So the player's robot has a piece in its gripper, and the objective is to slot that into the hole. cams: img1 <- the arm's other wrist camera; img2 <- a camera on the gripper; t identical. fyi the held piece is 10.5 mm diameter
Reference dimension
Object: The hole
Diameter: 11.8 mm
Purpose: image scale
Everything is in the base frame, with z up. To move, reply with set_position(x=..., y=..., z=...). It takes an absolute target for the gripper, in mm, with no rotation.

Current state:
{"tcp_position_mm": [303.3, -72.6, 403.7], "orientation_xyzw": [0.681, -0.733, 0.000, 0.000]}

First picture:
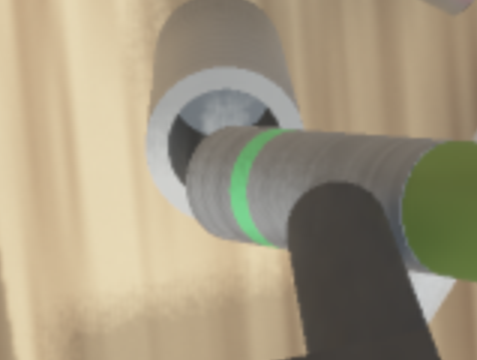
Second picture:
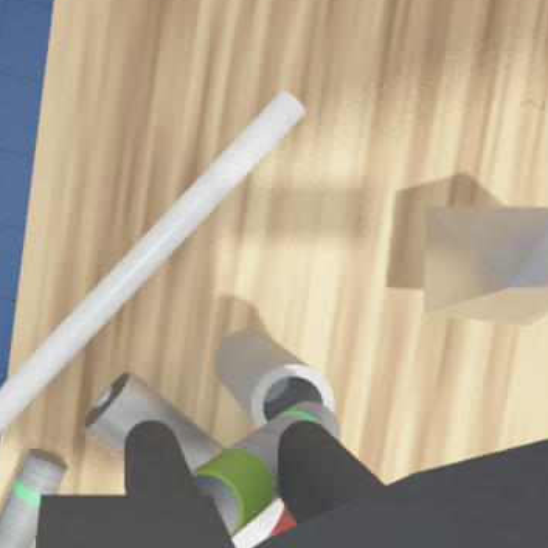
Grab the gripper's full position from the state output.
[303.3, -72.6, 403.7]
